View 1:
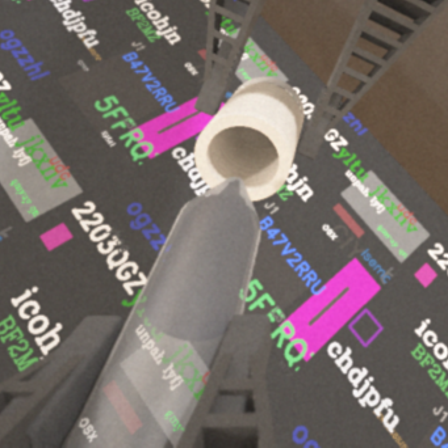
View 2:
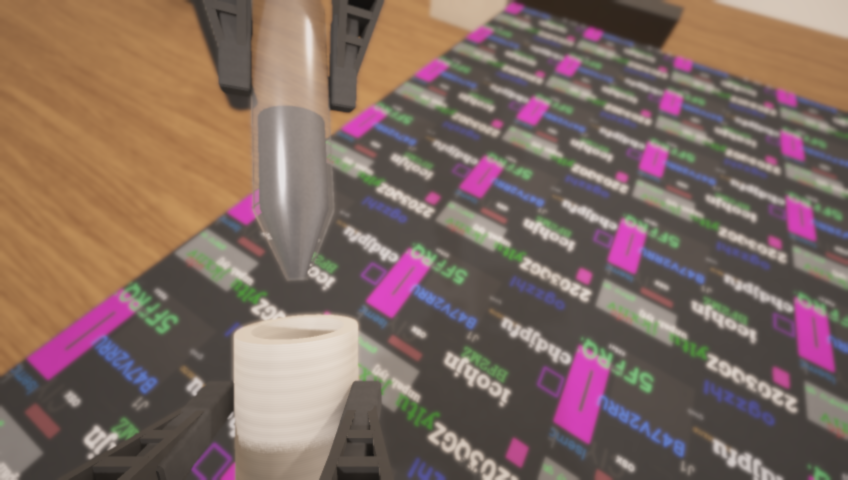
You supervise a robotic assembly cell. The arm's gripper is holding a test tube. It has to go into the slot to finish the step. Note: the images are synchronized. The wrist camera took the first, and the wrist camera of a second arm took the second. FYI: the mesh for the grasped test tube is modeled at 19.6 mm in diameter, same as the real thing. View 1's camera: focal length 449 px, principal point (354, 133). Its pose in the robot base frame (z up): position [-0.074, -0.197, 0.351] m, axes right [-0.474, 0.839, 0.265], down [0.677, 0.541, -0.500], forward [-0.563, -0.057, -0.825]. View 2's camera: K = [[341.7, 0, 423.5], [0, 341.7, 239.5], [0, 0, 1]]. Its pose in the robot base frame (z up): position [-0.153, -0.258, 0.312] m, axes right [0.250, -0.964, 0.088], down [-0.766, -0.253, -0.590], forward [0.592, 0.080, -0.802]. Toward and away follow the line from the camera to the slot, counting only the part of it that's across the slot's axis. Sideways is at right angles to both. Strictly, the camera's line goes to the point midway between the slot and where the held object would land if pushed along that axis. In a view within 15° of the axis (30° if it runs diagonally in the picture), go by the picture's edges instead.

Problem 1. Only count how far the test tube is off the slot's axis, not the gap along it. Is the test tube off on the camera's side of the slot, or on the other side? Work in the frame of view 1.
the other side

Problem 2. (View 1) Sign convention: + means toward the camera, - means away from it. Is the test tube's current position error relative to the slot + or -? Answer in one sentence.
The error is -.

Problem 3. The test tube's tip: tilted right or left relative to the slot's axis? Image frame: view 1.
Left

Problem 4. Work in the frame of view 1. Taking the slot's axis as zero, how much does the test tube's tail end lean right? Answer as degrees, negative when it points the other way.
4

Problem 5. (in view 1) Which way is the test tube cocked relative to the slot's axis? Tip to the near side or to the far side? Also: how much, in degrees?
7° to the near side

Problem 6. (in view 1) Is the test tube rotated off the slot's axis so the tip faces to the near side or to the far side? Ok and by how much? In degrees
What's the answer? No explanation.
7° to the near side

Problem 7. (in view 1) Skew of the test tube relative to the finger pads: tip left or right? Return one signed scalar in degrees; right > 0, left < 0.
-1
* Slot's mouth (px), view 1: (242, 159)
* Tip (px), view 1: (235, 183)
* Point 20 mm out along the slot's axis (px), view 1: (225, 192)
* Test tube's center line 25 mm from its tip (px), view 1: (211, 249)
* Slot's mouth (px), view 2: (299, 327)
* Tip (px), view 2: (297, 280)
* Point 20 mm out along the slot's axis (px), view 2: (298, 245)
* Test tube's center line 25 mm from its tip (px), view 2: (294, 183)
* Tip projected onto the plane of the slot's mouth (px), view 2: (297, 325)
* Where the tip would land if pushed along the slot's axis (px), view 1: (244, 166)

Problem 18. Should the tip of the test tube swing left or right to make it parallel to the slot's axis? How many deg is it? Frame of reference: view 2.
1° left
